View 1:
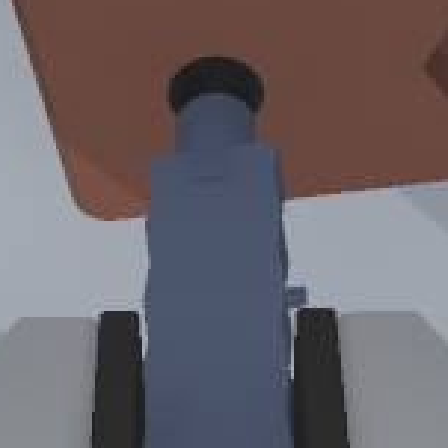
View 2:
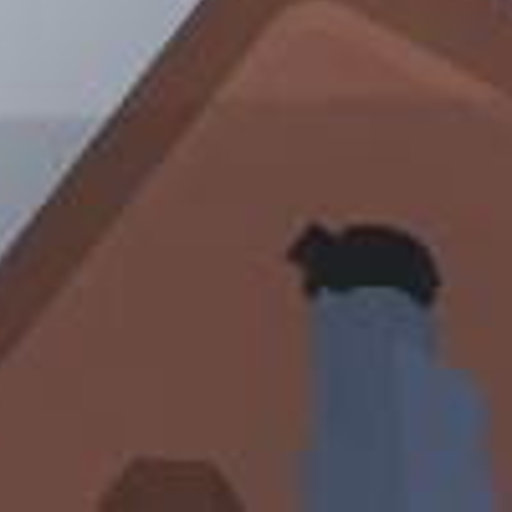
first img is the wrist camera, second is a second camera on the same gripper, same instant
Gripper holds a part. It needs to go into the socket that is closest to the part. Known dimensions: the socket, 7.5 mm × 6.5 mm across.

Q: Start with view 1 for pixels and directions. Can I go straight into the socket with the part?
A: Yes. It's lined up and straight, so slide it straight in.
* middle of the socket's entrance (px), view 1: (215, 94)
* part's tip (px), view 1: (215, 122)
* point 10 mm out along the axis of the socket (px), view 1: (217, 189)
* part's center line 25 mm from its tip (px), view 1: (220, 393)
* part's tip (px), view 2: (376, 328)
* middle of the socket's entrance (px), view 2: (369, 279)
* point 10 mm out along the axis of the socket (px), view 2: (383, 442)
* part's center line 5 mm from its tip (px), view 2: (383, 410)
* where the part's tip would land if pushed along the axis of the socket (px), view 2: (371, 280)
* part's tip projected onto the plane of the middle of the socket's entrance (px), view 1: (215, 93)
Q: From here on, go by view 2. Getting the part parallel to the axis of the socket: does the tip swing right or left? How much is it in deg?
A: 0°
